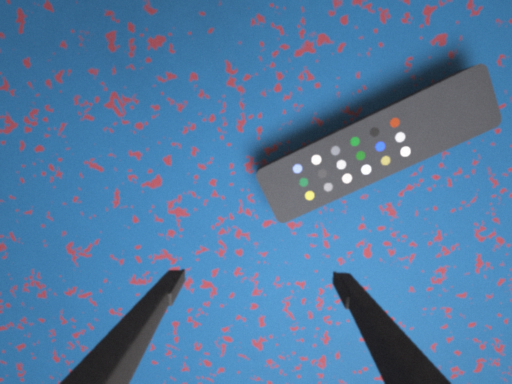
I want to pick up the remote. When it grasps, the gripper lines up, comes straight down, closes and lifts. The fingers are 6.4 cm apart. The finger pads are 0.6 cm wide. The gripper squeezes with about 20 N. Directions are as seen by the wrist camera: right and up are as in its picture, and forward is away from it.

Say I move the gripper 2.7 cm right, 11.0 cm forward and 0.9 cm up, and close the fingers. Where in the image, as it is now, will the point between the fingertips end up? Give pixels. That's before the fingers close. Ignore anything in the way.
(288, 224)

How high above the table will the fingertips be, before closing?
0.8 cm

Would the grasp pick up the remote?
No

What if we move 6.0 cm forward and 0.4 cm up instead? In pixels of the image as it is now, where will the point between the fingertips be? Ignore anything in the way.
(257, 240)

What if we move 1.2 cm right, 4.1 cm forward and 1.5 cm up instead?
(277, 228)

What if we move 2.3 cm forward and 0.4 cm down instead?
(258, 268)

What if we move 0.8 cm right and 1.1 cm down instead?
(276, 300)

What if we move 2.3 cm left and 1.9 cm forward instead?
(212, 263)

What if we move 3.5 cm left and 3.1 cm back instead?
(148, 308)

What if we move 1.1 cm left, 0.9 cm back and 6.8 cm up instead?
(230, 112)

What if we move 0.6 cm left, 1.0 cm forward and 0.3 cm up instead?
(246, 262)
